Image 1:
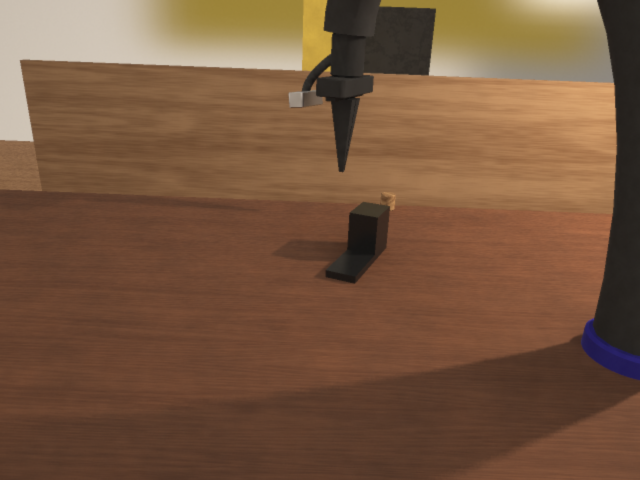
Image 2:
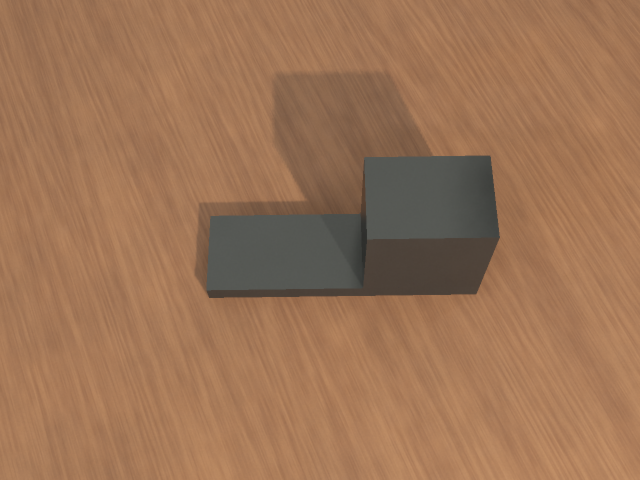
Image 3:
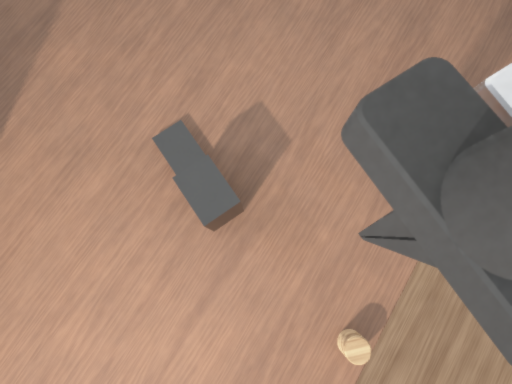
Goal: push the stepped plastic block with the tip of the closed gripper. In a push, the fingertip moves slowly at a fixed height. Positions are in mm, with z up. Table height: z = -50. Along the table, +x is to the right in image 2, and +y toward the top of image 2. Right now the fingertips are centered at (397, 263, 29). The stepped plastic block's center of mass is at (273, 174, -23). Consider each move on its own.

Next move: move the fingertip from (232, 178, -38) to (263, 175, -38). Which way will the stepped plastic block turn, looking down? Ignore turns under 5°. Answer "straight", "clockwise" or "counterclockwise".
straight

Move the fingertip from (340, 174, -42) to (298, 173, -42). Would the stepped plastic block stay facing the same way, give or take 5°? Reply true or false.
true

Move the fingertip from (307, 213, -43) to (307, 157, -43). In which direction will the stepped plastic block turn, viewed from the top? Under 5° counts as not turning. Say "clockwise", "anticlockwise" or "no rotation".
clockwise

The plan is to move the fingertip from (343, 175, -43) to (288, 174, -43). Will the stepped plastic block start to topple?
No.

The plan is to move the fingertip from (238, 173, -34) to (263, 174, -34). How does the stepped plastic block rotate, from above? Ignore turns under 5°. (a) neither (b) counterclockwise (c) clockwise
a
